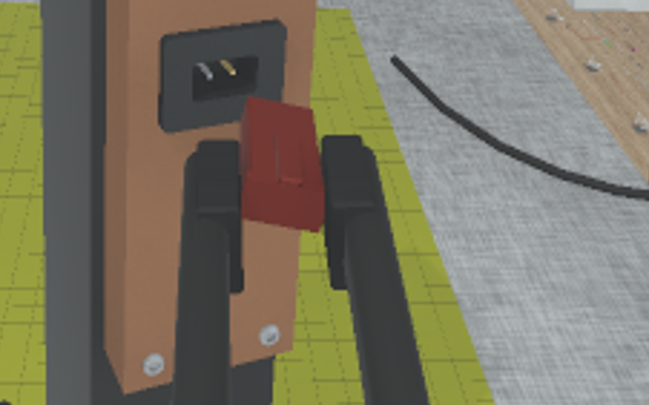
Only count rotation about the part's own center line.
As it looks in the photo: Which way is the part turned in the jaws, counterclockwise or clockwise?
Clockwise
